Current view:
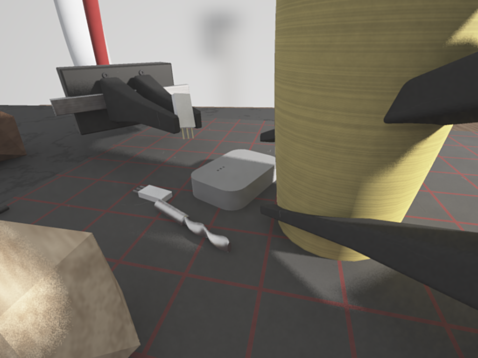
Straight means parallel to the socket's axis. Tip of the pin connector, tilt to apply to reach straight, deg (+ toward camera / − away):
-24°

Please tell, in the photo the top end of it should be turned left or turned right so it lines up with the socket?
right

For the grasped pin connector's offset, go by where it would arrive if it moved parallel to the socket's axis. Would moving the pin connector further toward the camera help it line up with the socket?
No

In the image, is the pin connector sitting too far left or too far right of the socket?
Left

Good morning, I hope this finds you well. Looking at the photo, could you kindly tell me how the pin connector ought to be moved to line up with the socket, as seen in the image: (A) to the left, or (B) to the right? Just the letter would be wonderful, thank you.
B

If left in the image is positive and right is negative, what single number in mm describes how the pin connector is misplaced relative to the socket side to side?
+21.7 mm
